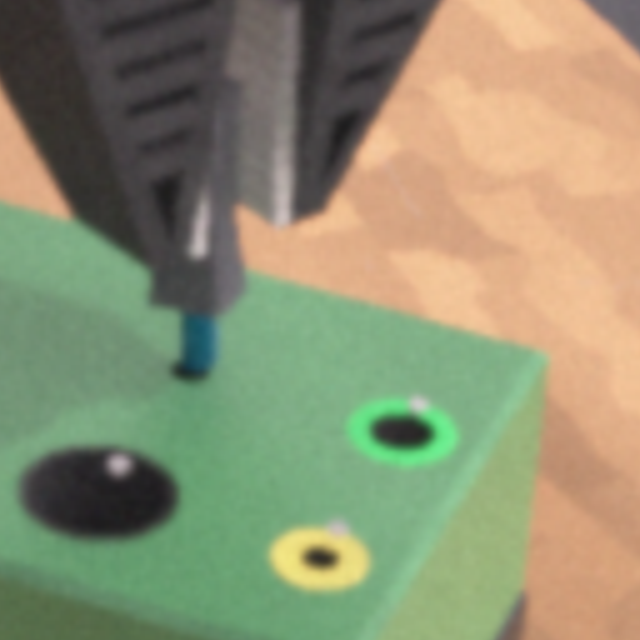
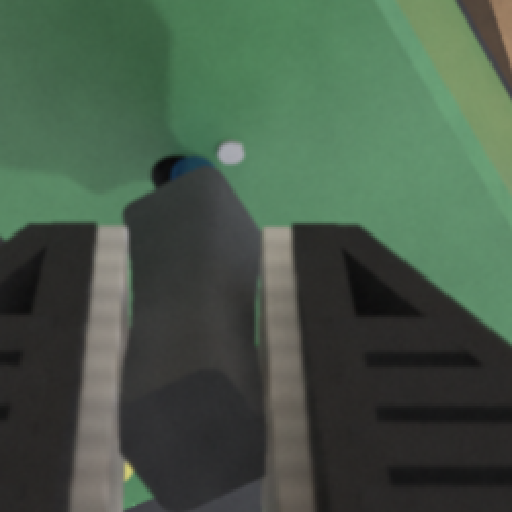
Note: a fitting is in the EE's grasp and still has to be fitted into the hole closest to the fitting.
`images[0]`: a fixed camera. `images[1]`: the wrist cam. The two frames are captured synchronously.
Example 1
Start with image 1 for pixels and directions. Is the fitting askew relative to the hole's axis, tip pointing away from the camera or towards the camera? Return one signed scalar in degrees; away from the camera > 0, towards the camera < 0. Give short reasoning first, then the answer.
If it were straight, the fitting would be seen about 56° from end-on
It's seen about 62° from end-on
Its rear end leans 62 - 56 = 6° away from the camera, so its tip points towards the camera
Answer: -6
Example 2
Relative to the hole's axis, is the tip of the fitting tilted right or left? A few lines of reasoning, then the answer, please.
Tip at (198, 363)
10 mm back along its center line: (197, 276)
If it were straight, that would be at (204, 281)
The difference has a component of 7.7 px left
At about 9.76 px/mm, that's 7.7 / 9.76 = 0.8 mm
Its rear end leans asin(0.8 / 10) = 5° that way, so its tip points right
Answer: right
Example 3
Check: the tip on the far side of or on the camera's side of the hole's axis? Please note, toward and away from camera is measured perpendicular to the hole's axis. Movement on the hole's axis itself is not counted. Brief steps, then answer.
Image 1: tip at (198, 363), hole at (189, 371)
Image 2: tip at (194, 175), hole at (176, 175)
Let g be the gap along the axis, d the offset away from image 1's camera, and s the offset to the right in image 1
s ≈ 0.9 mm
In image 1 it looks 0.9 mm out along the axis: 0.83 g + 0.56 d = 0.9
In image 2 it looks -0.1 mm out along the axis: 0.61 g - 0.62 d + 0.49 s = -0.1
Solving: g = 0.3 mm, d = 1.2 mm
Answer: far side
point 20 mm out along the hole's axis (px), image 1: (201, 206)
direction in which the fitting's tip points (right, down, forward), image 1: [0.01, 0.95, 0.32]
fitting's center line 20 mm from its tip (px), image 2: (193, 328)
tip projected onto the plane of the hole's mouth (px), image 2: (194, 172)
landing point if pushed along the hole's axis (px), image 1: (198, 366)
